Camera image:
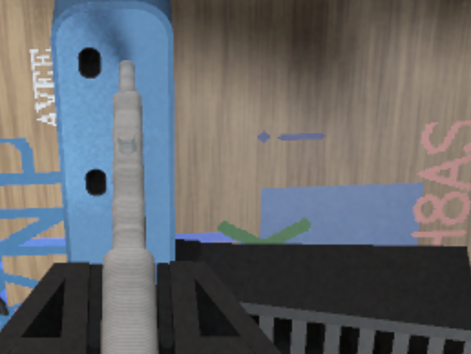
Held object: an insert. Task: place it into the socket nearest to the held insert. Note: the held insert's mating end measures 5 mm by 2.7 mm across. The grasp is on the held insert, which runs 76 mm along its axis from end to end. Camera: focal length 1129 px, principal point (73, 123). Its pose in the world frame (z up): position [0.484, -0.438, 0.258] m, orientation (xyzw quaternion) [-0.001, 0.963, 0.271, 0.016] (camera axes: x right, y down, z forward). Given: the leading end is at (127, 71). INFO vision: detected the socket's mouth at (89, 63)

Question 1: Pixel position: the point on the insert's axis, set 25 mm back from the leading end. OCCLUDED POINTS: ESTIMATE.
(128, 155)
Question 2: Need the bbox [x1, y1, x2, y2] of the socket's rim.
[79, 48, 99, 77]
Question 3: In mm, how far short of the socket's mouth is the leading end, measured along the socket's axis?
3.1 mm
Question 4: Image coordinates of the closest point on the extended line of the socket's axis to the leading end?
(89, 72)
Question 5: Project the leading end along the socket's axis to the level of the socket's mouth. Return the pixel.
(127, 62)
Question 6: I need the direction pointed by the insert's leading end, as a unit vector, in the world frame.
[0.00, -0.03, -1.00]
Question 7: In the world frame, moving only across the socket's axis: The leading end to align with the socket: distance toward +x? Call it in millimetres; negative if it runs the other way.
+6.4
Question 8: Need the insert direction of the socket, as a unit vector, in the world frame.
[0.00, -0.03, -1.00]
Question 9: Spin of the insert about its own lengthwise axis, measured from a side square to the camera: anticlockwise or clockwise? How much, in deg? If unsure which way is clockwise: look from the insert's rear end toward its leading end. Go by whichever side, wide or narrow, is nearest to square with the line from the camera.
1° anticlockwise
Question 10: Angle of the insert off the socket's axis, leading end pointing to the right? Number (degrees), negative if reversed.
0
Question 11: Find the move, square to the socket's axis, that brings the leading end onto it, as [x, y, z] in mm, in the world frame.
[6.4, 0.1, 0.0]
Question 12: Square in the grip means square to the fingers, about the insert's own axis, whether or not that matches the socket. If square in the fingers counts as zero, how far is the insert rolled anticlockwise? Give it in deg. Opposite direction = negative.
+1
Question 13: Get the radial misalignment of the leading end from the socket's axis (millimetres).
6.4
